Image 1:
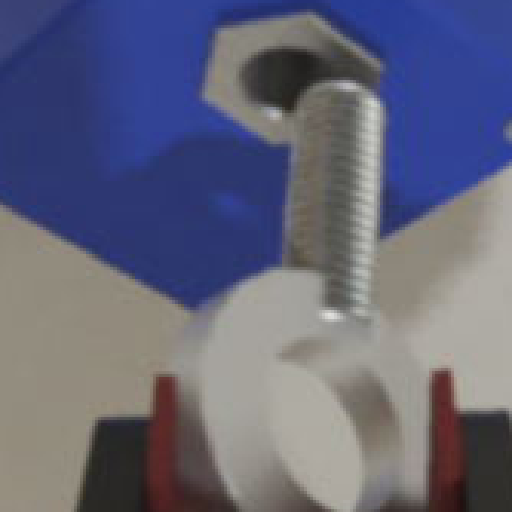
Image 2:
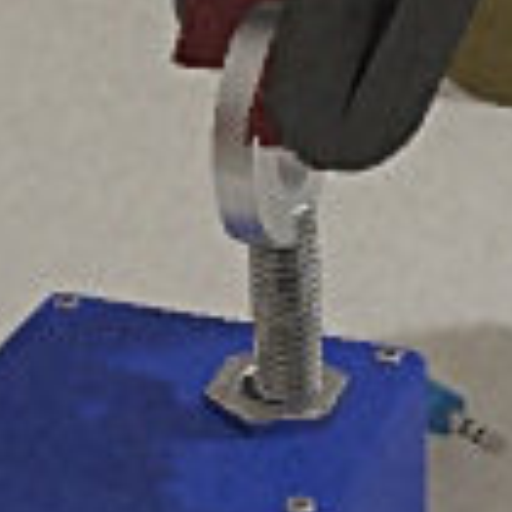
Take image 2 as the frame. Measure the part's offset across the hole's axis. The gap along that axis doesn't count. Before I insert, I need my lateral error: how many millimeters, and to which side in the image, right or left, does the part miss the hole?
2 mm, right

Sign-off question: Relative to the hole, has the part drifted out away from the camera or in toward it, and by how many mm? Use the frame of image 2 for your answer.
In toward the camera, 6 mm

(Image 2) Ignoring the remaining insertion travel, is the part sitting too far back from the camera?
No.
